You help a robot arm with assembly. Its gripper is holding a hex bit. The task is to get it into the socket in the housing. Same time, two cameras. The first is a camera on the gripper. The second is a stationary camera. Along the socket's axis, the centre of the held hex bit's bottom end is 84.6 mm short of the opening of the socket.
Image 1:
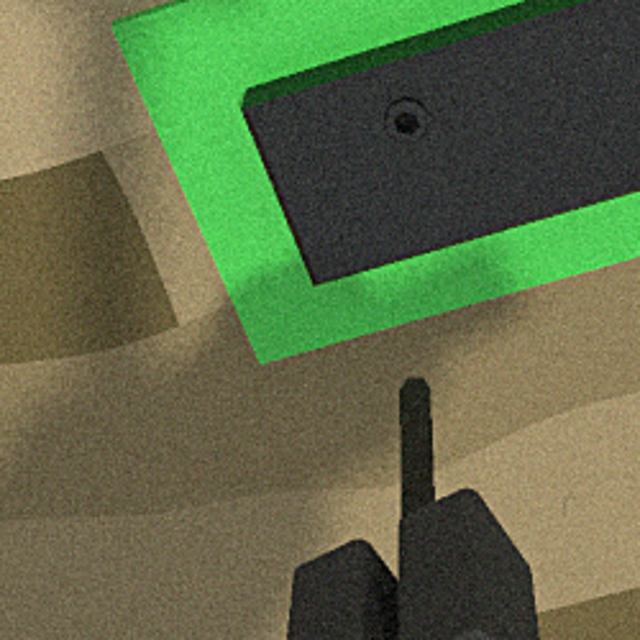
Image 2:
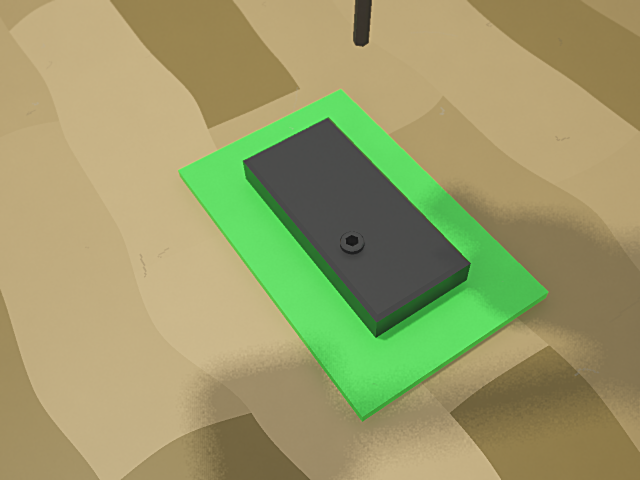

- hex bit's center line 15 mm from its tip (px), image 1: [416, 459]
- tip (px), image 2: [360, 42]
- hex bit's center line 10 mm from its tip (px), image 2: [362, 8]
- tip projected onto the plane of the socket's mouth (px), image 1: [411, 134]
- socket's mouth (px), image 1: [406, 123]
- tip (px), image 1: [415, 387]

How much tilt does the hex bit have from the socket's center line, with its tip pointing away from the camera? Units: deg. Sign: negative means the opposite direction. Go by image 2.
-1

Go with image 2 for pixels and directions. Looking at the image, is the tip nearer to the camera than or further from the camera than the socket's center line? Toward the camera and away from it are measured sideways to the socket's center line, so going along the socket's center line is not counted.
further

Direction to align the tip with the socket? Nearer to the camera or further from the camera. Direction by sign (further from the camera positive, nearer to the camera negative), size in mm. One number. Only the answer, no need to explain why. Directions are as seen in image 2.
-1.6
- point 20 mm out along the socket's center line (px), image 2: [352, 205]

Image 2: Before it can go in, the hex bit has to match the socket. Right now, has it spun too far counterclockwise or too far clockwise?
counterclockwise

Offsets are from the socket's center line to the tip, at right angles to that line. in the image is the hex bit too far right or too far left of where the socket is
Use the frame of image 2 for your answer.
too far right

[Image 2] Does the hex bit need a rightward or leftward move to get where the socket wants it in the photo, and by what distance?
Leftward, 1.9 mm
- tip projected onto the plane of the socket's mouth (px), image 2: [357, 237]
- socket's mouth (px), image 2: [352, 240]

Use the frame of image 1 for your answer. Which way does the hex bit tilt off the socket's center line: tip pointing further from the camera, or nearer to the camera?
nearer

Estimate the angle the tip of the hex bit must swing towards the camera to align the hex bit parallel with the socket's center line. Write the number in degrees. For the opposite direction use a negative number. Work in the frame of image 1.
-3
